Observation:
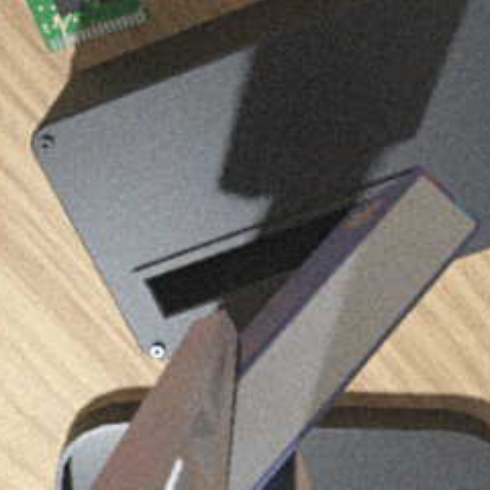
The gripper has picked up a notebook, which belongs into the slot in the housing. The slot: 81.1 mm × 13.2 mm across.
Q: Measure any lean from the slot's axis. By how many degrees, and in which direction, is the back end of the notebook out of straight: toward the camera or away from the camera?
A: 34°, toward the camera
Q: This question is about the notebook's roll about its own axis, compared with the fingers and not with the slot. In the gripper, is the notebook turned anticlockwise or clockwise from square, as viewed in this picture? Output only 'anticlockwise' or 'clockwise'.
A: anticlockwise
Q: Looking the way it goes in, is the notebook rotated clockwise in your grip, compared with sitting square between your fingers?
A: No
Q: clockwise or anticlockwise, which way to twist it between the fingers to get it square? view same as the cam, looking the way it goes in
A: clockwise
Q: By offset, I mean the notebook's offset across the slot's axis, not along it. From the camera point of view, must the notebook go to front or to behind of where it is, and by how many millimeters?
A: To front, 4 mm
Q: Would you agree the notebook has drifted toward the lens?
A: No
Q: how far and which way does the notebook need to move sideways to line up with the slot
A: 5 mm right
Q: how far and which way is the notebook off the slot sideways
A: 5 mm left
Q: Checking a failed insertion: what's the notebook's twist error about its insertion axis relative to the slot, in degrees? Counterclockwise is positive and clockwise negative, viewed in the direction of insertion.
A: 24°
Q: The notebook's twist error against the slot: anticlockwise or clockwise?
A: The twist error is anticlockwise.
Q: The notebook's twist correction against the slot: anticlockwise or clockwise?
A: The twist correction is clockwise.
